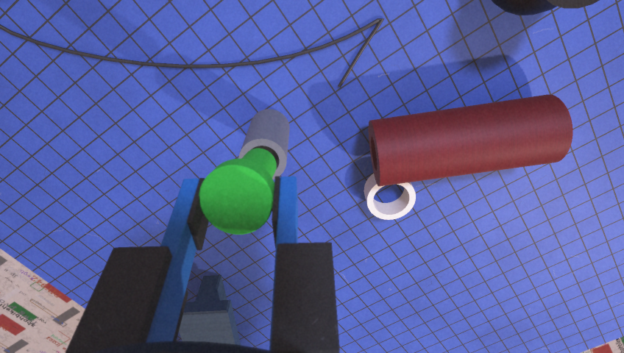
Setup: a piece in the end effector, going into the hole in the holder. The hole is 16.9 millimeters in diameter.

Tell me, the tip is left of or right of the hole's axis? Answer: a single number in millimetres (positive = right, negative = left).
-1
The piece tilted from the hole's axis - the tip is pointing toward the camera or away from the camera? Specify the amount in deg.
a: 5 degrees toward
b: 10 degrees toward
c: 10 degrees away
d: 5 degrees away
c
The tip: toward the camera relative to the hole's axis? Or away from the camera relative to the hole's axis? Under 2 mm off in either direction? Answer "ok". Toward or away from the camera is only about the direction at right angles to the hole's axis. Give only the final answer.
toward
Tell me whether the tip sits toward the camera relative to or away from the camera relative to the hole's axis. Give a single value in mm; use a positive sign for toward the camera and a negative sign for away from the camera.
4
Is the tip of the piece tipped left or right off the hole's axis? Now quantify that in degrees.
right, 6 degrees
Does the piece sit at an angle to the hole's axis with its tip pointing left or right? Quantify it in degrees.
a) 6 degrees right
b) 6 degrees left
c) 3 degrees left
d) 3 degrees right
a
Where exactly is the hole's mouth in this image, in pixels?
[262, 160]
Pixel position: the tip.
[259, 163]
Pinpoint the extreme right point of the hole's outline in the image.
[278, 164]
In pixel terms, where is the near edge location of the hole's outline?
[266, 146]
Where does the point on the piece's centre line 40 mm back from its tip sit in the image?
[241, 191]
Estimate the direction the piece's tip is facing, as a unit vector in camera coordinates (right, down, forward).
[0.04, -0.30, 0.95]
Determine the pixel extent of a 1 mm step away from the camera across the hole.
1.7
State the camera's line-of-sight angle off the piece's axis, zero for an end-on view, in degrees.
18 degrees
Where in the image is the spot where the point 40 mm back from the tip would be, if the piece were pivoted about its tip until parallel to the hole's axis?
[249, 210]
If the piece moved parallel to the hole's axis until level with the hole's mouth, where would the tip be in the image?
[262, 154]
